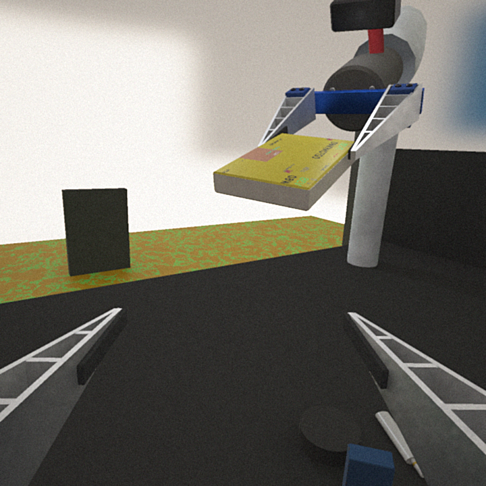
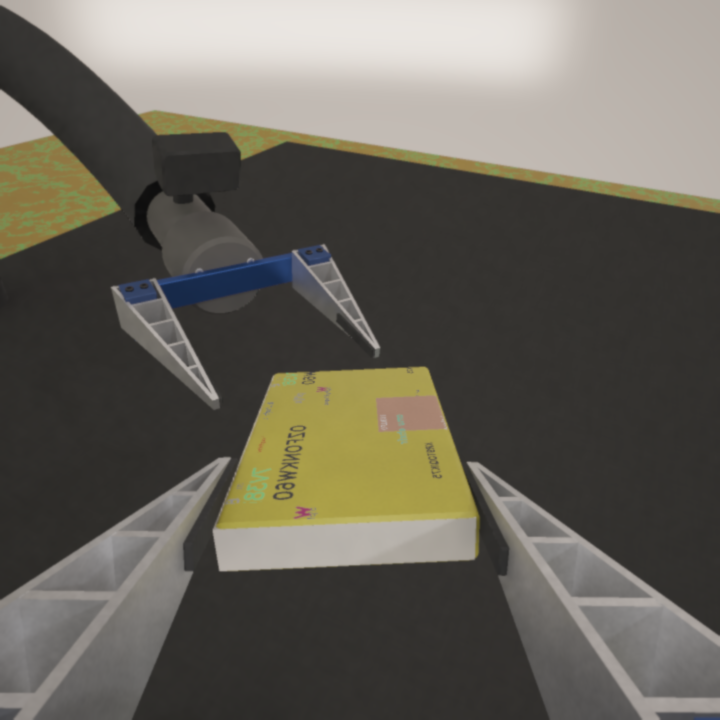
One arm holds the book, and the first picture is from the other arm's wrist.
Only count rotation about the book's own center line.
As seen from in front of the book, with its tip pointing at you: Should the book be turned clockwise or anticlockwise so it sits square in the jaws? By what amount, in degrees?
4° anticlockwise

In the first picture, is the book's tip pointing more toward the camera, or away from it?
toward

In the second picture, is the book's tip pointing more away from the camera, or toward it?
away
